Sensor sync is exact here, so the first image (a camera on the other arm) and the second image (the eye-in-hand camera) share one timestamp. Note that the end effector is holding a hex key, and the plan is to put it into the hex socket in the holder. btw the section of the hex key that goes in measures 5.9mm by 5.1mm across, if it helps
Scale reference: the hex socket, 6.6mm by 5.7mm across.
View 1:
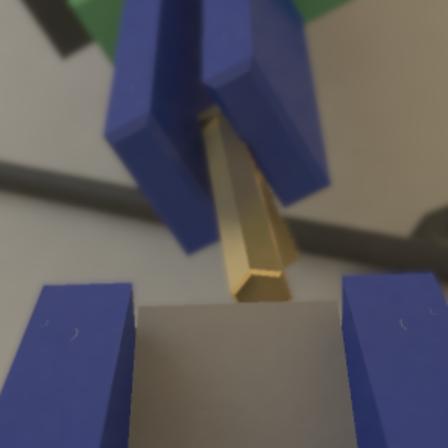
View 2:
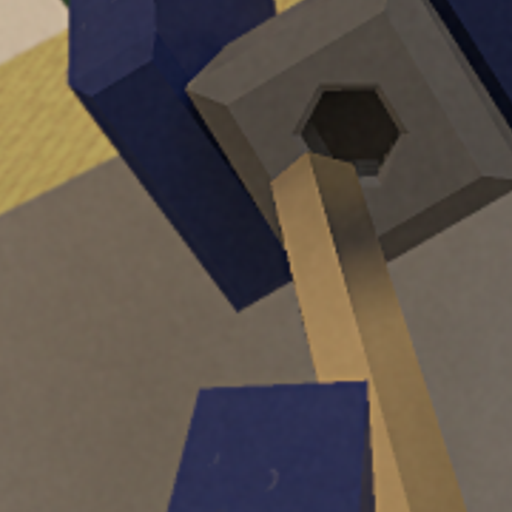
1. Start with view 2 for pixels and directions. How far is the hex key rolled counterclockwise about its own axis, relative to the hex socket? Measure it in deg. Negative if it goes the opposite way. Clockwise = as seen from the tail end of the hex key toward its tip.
-21
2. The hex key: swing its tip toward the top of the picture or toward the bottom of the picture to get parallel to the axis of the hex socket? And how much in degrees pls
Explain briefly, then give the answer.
Tip at (316,193)
30 mm back along its center line: (382,429)
If it were straight, that would be at (262,310)
The difference has a component of 124.3 px toward the bottom of the picture
At about 19.7 px/mm, that's 124.3 / 19.7 = 6.3 mm
Its tail end leans asin(6.3 / 30) = 12° that way, so its tip points toward the top of the picture
=> 12° down
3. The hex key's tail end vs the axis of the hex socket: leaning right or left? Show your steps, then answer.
Tip at (316,193)
30 mm back along its center line: (382,429)
If it were straight, that would be at (262,310)
The difference has a component of 117.0 px right
At about 20.35 px/mm, that's 117.0 / 20.35 = 5.7 mm
Its tail end leans asin(5.7 / 30) = 11° that way, so its tip points left
=> Right
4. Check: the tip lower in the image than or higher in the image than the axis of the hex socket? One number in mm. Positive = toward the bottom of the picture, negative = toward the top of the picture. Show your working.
Tip at (316,193), hex socket at (349,135)
Gap along the axis ≈ 9.6 mm
Pushed straight in, it lands at (328,165)
Its miss has a component of 30.5 px toward the bottom of the picture
Scale that way ≈ 15.3 px/mm
Offset = 30.5 / 15.3 = 2.0 mm
=> 2.0
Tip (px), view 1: (262,297)
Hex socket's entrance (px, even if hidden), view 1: (240,358)
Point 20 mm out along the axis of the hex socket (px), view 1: (235,224)
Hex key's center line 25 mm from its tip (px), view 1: (242,213)
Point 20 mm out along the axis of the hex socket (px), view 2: (324,193)
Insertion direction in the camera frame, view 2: [0.06, -0.25, 0.97]
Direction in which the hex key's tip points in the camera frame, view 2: [-0.13, -0.45, 0.88]
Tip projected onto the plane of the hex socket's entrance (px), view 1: (265,365)
